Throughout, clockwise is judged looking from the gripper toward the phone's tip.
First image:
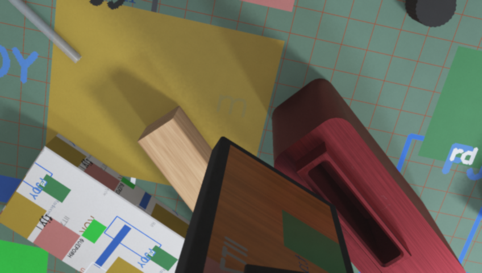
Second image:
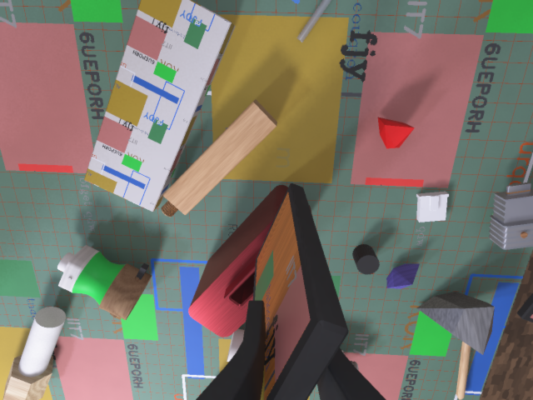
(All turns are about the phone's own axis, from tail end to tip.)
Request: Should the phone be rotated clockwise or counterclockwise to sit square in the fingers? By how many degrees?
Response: 25 deg counterclockwise
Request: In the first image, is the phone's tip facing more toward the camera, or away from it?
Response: away
